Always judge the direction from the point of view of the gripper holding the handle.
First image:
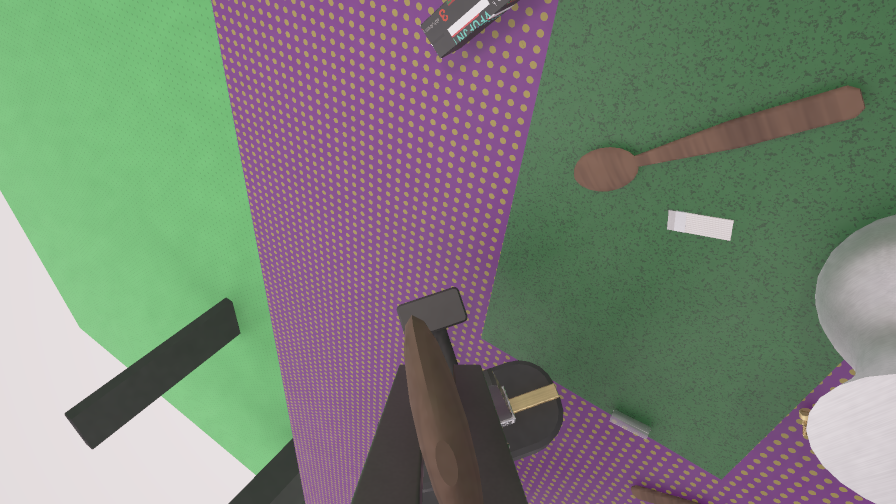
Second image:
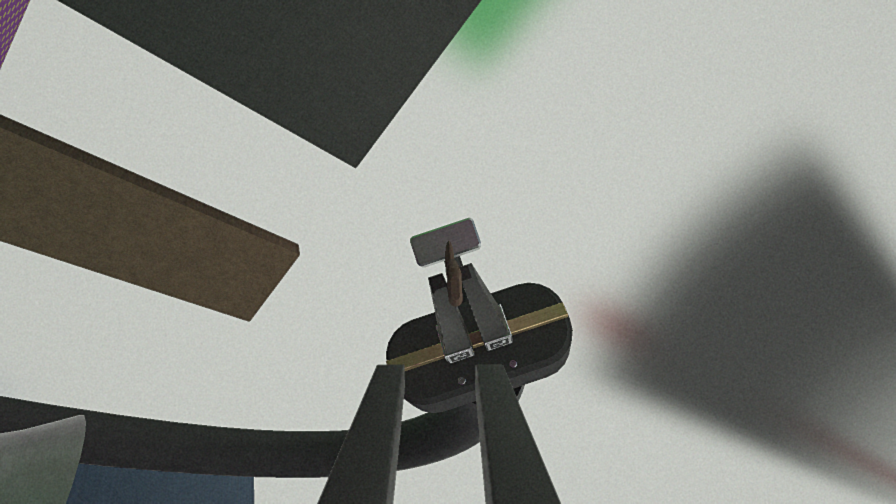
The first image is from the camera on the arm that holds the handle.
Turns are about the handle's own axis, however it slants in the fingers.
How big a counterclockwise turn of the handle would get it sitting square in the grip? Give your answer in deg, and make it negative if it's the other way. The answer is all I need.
-16.2
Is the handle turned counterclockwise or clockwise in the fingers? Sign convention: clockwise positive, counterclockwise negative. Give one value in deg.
-16.2
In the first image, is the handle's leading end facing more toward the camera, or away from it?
Away
